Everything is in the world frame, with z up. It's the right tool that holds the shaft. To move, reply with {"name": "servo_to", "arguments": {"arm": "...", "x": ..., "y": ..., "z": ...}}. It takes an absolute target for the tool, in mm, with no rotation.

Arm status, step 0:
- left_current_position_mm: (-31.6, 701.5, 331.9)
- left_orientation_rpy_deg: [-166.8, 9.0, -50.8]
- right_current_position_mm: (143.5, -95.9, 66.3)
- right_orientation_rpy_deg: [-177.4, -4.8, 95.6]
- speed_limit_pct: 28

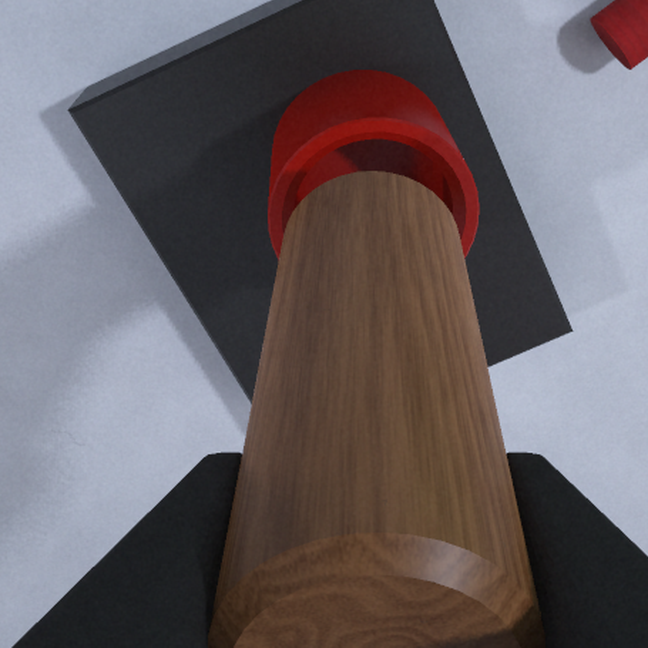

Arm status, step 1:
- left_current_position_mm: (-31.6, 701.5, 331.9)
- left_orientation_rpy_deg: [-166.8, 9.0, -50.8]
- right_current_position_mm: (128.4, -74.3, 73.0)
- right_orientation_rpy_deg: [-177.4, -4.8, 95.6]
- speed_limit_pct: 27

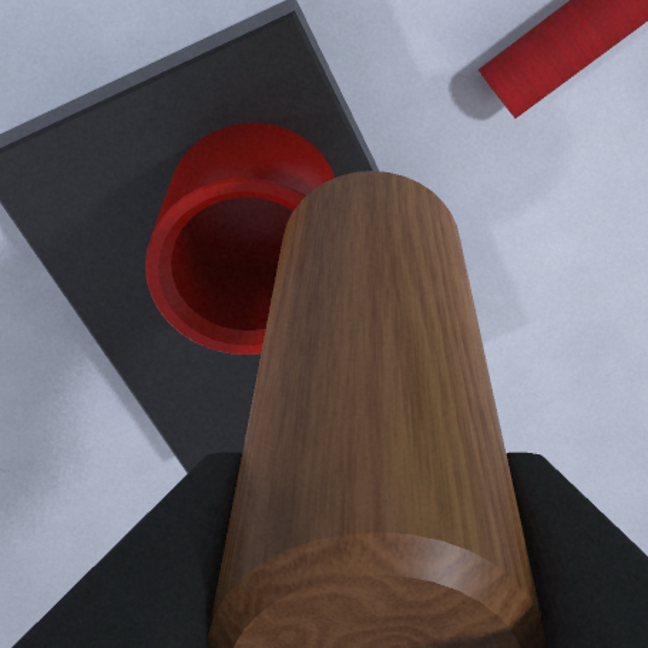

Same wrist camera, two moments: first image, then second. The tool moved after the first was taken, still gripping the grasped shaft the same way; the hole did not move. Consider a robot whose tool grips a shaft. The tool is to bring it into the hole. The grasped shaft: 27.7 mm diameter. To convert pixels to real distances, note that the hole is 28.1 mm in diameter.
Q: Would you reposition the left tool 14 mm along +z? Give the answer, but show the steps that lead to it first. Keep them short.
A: Now at (-31.6, 701.5, 331.9)
Move by (0.0, 0.0, 14.0)
x: -31.6 + 0.0 = -31.6
y: 701.5 + 0.0 = 701.5
z: 331.9 + 14.0 = 345.9
Answer: {"name": "servo_to", "arguments": {"arm": "left", "x": -31.6, "y": 701.5, "z": 345.9}}

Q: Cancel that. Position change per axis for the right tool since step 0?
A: (-15.1, 21.6, 6.7)

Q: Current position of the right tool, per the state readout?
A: (128.4, -74.3, 73.0)
